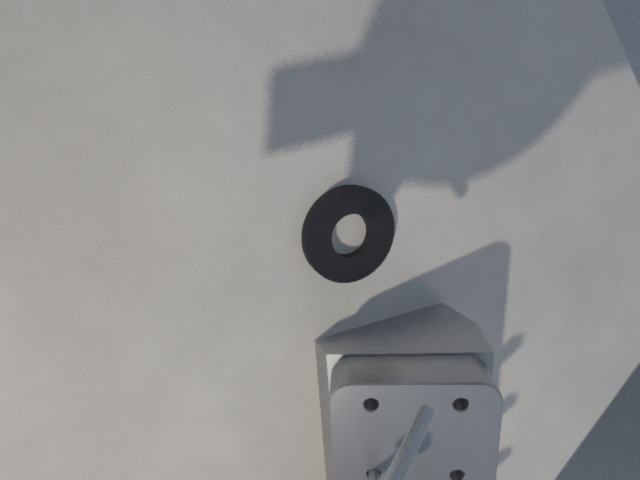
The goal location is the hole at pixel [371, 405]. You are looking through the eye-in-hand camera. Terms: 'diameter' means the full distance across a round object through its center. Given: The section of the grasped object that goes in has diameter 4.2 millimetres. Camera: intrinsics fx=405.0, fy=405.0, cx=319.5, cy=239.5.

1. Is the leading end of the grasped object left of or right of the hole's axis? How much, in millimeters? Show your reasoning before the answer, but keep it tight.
Leading end at (427, 410), hole at (371, 405)
Gap along the axis ≈ 31.8 mm
Pushed straight in, it lands at (411, 344)
Its miss has a component of 48.2 px right
Scale that way ≈ 2.81 px/mm
Offset = 48.2 / 2.81 = 17.2 mm
=> Right, 17.2 mm
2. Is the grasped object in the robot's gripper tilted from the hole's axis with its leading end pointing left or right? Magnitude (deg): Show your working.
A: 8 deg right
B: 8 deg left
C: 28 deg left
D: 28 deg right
Leading end at (427, 410)
20 mm back along its center line: (400, 466)
If it were straight, that would be at (443, 473)
The difference has a component of 41.0 px left
At about 4.4 px/mm, that's 41.0 / 4.4 = 9.3 mm
Its rear end leans asin(9.3 / 20) = 28° that way, so its leading end points right
=> D
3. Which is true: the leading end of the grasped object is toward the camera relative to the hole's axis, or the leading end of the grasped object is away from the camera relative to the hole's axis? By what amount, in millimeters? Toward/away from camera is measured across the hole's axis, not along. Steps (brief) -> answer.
Leading end at (427, 410), hole at (371, 405)
Gap along the axis ≈ 31.8 mm
Pushed straight in, it lands at (411, 344)
Its miss has a component of 56.5 px toward the camera
Scale that way ≈ 2.34 px/mm
Offset = 56.5 / 2.34 = 24.1 mm
=> Toward, 24.1 mm
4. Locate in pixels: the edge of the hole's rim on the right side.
(378, 404)
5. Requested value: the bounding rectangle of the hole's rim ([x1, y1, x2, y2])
[363, 399, 378, 411]
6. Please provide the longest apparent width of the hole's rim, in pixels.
15 px
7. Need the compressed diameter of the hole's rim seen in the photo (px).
12 px
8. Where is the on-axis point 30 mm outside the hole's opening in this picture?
(375, 475)
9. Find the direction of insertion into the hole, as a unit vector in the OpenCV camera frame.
[0.08, -0.32, 0.94]
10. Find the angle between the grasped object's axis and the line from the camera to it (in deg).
46 deg
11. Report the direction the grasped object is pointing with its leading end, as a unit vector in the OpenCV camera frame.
[0.53, -0.33, 0.78]
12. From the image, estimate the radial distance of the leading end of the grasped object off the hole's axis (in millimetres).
29.6 mm
